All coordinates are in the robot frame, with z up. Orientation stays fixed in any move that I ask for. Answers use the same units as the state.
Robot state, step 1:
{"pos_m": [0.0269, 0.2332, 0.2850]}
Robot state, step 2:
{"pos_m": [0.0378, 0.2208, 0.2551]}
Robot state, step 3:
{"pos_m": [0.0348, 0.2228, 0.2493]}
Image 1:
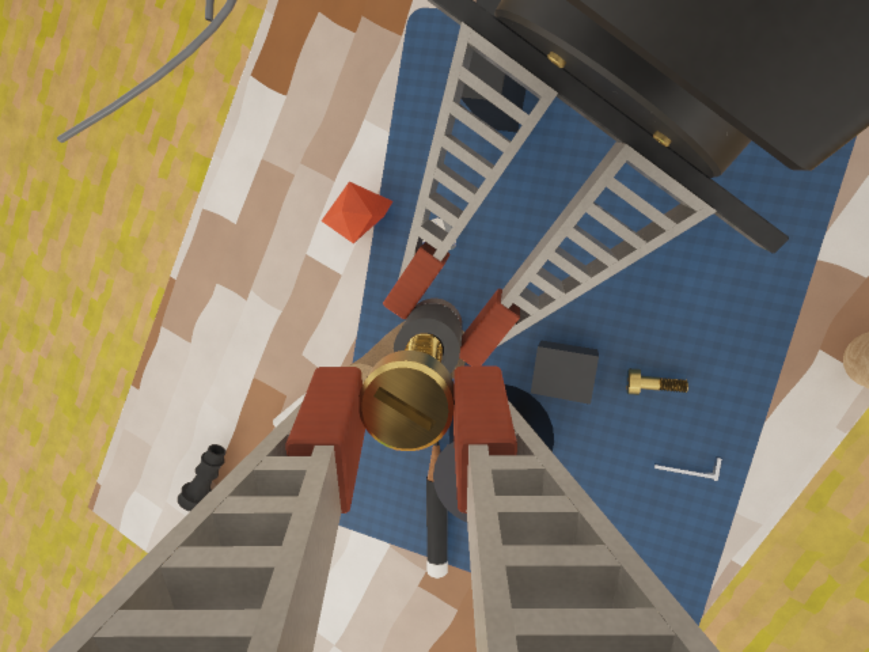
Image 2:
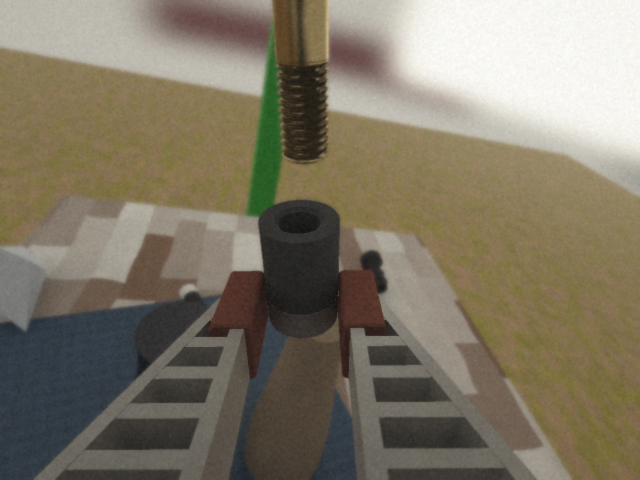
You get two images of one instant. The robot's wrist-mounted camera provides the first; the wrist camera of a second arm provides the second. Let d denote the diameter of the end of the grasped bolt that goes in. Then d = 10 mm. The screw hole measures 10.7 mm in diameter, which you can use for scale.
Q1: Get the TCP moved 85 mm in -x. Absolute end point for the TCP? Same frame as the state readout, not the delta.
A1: [-0.0502, 0.2228, 0.2493]
